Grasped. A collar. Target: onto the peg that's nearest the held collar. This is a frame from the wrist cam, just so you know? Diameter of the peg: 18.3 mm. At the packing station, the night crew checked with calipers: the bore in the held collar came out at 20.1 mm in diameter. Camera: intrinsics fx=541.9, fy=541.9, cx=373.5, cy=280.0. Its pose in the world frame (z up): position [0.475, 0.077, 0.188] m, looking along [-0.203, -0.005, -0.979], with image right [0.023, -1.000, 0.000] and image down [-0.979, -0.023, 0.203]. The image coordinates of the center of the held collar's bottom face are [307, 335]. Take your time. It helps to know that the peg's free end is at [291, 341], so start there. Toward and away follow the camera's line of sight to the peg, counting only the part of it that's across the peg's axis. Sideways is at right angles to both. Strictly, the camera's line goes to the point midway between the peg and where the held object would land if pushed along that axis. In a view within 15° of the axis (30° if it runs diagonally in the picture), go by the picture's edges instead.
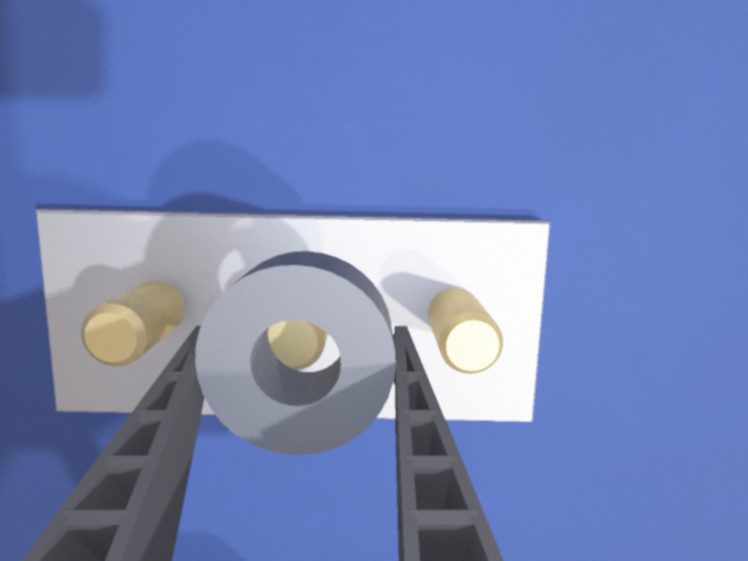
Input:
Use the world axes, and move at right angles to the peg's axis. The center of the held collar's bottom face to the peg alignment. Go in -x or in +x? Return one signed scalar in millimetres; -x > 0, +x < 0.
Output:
5

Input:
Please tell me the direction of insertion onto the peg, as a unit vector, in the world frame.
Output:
[0.00, 0.00, -1.00]

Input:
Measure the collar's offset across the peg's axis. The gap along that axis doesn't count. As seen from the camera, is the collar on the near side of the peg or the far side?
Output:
near

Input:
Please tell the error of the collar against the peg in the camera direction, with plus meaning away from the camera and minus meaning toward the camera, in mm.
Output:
-6 mm

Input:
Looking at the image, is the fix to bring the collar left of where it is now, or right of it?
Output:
The fix is to bring it left.

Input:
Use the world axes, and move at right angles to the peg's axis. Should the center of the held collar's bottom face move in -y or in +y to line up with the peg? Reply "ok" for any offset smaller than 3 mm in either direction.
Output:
+y
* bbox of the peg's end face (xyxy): [266, 317, 317, 366]
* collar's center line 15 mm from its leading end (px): [299, 354]
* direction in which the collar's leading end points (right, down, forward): [0.00, -0.20, 0.98]
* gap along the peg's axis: 8 mm
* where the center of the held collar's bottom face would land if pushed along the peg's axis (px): [310, 326]
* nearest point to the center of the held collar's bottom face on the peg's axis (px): [287, 351]
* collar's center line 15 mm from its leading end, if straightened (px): [299, 354]
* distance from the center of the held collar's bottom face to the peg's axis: 7 mm
